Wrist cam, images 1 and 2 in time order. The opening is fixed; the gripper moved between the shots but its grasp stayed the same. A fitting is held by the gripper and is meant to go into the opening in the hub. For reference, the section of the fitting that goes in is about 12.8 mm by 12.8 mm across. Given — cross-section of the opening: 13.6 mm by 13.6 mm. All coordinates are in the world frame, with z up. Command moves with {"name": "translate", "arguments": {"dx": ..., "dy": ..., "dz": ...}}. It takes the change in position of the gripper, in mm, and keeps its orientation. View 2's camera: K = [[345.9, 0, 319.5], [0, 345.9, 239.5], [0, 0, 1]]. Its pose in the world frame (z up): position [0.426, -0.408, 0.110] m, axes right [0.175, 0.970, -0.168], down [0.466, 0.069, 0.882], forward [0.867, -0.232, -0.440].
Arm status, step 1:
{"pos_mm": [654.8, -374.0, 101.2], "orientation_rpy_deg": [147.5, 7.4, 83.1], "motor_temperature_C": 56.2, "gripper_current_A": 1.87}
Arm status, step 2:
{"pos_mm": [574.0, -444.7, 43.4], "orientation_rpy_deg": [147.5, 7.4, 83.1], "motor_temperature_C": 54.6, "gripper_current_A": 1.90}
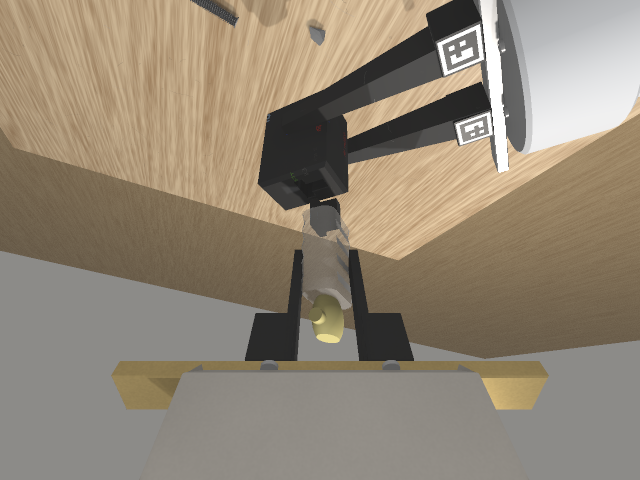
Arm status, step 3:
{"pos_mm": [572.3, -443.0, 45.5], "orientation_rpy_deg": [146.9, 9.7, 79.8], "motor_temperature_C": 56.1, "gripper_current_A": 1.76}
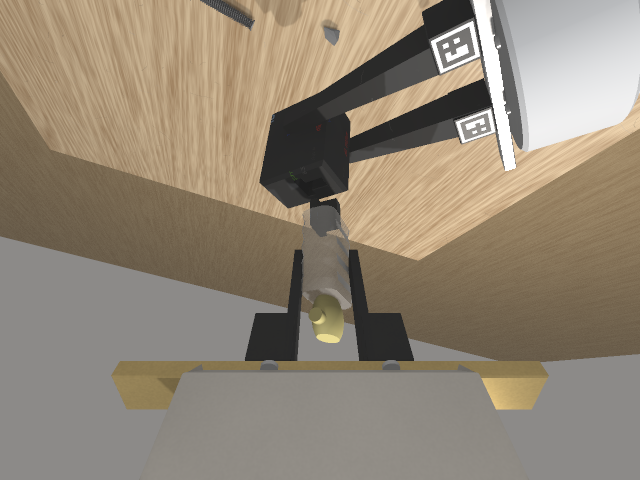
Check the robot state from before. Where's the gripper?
[572.3, -443.0, 45.5]
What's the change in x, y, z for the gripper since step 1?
[-82.5, -69.0, -55.7]
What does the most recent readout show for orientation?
[146.9, 9.7, 79.8]
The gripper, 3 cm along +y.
{"name": "translate", "arguments": {"dx": 0.0, "dy": 30.0, "dz": 0.0}}
